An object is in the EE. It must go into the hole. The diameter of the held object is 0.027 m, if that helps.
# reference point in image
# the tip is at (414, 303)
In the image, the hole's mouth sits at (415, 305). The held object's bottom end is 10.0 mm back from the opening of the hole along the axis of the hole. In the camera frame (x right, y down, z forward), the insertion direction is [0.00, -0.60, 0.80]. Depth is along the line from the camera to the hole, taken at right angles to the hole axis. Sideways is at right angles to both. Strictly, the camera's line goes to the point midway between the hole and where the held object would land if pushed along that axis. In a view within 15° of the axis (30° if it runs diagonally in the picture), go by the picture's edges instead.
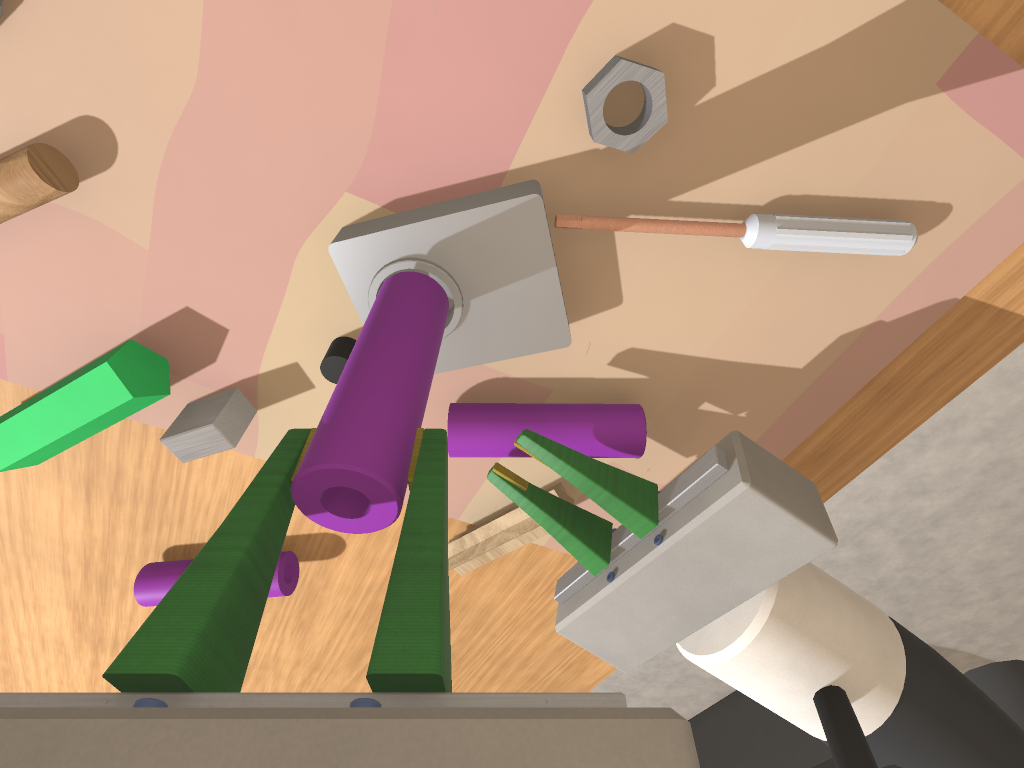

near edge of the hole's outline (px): (425, 271)
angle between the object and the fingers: 2°
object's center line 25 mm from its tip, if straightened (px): (403, 337)
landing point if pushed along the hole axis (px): (417, 291)
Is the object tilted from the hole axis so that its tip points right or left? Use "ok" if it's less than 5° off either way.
ok
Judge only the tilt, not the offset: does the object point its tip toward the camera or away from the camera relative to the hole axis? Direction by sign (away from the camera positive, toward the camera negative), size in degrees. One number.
-3
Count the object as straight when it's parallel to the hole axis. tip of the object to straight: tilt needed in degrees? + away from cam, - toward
+3°
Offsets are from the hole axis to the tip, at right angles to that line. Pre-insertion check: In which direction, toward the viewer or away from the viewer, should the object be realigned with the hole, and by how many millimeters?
Away from the viewer, 6.3 mm
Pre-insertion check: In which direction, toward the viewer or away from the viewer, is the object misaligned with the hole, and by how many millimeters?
Toward the viewer, 6.3 mm
